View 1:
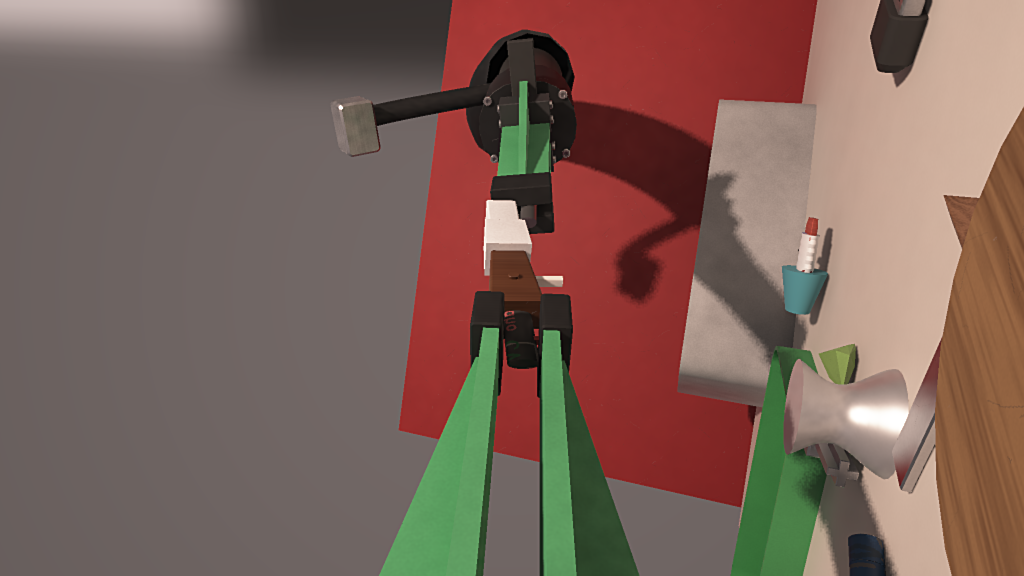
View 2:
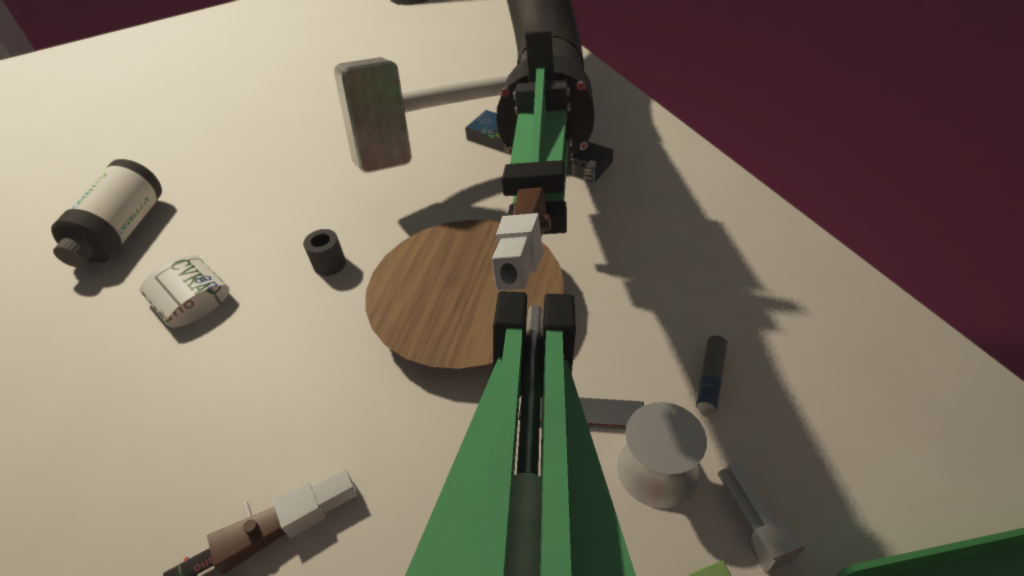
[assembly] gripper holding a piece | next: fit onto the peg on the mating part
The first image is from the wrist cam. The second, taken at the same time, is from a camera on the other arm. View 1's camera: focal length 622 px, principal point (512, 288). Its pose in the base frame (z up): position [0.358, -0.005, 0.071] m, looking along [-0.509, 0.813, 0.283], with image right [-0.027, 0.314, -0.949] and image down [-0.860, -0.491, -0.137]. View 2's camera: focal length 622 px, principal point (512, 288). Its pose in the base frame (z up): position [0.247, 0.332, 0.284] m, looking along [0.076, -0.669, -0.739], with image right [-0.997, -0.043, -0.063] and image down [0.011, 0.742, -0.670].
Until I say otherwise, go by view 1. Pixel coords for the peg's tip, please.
(528, 222)
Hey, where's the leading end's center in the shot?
(500, 211)
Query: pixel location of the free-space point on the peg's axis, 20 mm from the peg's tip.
(527, 245)
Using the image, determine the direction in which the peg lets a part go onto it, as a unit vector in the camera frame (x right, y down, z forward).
[0.04, -0.51, 0.86]
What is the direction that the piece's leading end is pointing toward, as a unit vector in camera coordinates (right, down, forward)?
[-0.09, -0.57, 0.82]
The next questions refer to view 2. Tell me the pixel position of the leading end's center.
(508, 273)
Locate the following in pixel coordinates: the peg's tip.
(535, 313)
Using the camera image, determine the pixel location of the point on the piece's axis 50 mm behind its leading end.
(528, 221)
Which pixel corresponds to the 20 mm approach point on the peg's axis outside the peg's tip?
(536, 279)
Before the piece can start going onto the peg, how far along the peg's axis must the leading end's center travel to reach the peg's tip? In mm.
6.6 mm
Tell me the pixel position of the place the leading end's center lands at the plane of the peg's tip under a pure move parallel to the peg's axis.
(507, 285)
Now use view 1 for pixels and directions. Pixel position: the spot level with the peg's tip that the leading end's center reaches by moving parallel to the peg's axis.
(501, 204)
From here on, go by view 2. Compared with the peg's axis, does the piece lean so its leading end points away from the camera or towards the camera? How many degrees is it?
towards, 7 deg
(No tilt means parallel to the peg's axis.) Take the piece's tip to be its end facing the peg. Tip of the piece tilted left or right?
Left
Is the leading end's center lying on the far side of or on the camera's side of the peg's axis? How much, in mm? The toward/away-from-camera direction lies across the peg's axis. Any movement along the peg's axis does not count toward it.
camera's side, 9.4 mm
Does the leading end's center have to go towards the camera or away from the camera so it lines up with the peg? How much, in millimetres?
away, 9.4 mm
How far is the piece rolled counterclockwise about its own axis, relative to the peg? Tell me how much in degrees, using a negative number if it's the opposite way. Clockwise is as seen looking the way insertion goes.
-10
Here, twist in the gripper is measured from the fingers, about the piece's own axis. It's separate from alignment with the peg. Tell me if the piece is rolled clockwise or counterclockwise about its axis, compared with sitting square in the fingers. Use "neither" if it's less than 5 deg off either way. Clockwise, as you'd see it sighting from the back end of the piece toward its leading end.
neither
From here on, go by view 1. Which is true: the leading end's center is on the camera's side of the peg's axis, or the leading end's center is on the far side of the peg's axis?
camera's side
